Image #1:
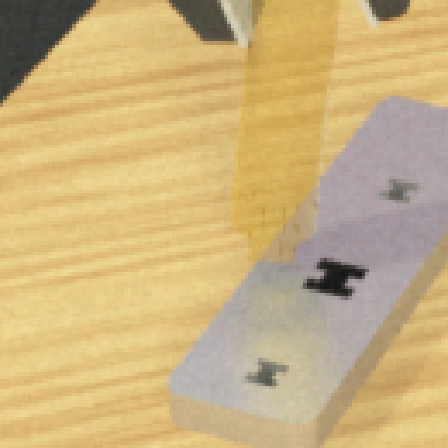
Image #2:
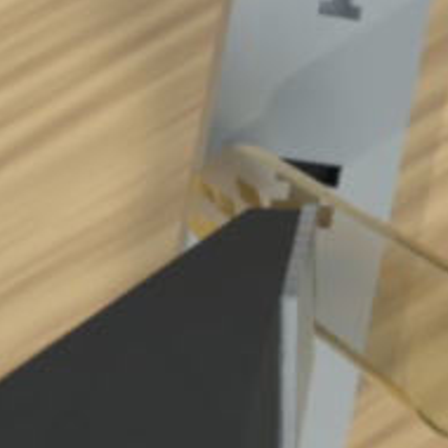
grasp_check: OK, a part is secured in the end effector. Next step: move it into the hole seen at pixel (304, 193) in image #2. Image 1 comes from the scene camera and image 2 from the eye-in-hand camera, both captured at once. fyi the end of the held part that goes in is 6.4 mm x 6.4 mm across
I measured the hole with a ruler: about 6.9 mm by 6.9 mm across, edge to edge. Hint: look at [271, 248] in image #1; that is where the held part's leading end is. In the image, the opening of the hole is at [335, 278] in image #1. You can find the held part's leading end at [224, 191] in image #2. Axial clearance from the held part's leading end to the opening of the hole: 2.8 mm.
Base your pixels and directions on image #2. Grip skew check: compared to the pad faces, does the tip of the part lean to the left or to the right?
left

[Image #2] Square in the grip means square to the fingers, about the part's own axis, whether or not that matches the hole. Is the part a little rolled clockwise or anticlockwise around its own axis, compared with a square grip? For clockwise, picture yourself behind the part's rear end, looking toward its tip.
anticlockwise

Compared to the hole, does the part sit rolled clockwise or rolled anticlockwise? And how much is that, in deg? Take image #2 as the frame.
25 deg anticlockwise

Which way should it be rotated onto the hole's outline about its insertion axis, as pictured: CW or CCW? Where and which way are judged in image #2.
CW

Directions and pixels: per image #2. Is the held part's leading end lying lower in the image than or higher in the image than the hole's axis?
higher

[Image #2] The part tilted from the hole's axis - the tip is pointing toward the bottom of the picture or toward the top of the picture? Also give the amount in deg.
1 deg up

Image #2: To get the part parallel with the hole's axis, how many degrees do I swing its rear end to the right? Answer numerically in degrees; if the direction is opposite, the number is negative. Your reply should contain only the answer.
-8

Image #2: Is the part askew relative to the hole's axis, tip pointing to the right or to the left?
left

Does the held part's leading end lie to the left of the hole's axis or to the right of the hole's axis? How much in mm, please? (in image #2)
9.5 mm left

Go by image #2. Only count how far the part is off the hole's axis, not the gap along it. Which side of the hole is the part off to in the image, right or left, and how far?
Left, 9.5 mm
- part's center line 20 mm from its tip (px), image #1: [282, 137]
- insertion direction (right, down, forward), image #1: [-0.02, 0.80, 0.59]
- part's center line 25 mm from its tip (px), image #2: [306, 248]
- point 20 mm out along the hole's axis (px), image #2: [349, 236]
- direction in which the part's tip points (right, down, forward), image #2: [-0.45, -0.11, 0.89]
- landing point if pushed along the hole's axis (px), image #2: [219, 185]
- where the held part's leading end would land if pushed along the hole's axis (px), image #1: [272, 264]
